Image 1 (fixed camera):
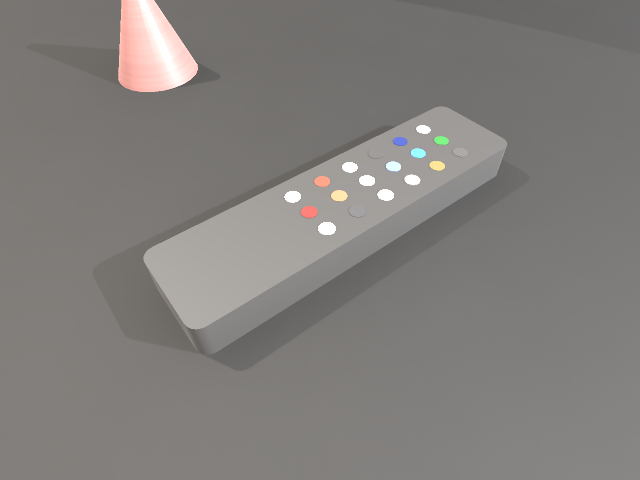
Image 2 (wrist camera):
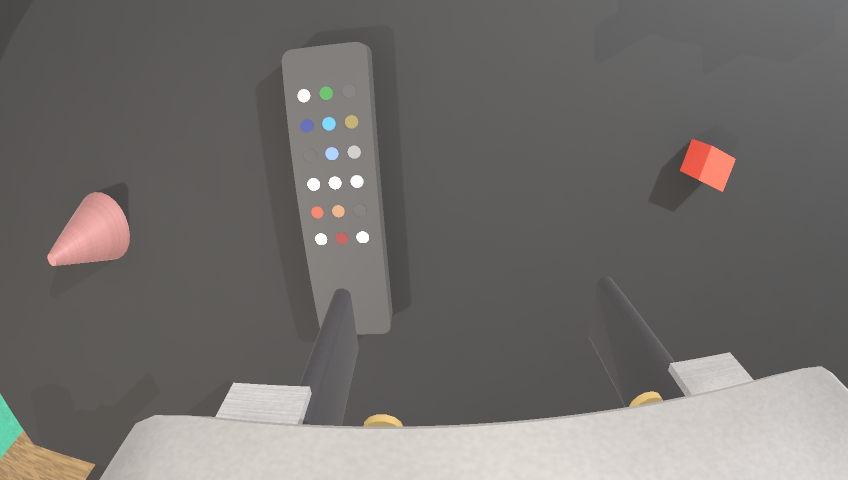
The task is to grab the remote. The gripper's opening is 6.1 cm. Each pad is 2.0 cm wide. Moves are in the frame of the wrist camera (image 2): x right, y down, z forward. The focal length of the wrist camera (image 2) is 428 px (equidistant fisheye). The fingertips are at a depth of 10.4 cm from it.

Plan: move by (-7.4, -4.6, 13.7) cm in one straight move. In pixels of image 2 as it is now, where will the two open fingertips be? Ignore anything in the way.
(269, 197) and (369, 190)

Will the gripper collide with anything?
Yes

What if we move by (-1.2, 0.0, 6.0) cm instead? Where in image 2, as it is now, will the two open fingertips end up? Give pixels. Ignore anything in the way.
(349, 292) and (506, 286)

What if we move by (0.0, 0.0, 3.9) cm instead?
(373, 300) and (550, 292)

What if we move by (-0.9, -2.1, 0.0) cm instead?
(318, 237) and (561, 228)

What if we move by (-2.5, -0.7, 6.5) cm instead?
(318, 274) and (469, 269)

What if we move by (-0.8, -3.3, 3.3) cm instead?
(345, 202) and (531, 195)

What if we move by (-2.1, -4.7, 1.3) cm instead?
(293, 149) and (505, 138)

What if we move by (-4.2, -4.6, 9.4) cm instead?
(301, 187) and (428, 180)
